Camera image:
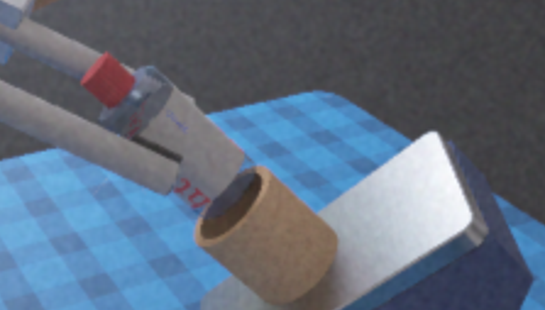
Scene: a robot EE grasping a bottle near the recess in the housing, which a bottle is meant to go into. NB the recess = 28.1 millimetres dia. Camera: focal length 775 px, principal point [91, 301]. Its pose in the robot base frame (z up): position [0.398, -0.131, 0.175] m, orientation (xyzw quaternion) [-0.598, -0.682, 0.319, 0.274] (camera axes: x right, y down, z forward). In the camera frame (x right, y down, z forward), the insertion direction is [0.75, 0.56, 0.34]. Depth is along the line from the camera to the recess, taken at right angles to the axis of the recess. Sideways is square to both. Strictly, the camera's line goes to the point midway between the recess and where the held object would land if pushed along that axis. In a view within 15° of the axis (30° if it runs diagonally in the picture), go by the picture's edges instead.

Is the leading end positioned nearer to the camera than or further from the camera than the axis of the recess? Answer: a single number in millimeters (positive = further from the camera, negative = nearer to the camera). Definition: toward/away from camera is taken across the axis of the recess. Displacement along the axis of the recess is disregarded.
6

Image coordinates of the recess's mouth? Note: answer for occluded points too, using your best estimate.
[230, 205]

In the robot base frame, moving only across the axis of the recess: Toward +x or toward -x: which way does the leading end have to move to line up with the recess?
+x

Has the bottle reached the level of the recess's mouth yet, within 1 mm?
yes

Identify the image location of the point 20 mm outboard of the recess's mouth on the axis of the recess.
[188, 168]

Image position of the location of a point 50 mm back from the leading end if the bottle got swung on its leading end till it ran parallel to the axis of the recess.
[123, 97]

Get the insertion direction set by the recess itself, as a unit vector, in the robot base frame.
[0.00, 0.75, -0.66]

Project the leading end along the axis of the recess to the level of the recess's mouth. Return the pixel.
[231, 193]

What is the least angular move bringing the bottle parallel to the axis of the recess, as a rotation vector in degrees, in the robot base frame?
[0, 1, 1]

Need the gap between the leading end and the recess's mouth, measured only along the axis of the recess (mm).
0 mm

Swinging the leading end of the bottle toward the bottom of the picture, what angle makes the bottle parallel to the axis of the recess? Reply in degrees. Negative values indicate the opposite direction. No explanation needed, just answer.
-1

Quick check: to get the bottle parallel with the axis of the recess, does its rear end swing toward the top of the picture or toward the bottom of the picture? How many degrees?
down, 1°

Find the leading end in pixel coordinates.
[230, 192]

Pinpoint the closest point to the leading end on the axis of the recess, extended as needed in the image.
[229, 205]

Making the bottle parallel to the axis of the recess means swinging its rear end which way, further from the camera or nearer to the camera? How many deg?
nearer, 1°

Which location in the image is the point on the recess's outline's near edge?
[243, 217]

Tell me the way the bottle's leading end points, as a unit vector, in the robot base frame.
[0.01, 0.75, -0.66]

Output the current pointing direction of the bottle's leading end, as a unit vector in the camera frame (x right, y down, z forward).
[0.74, 0.58, 0.34]
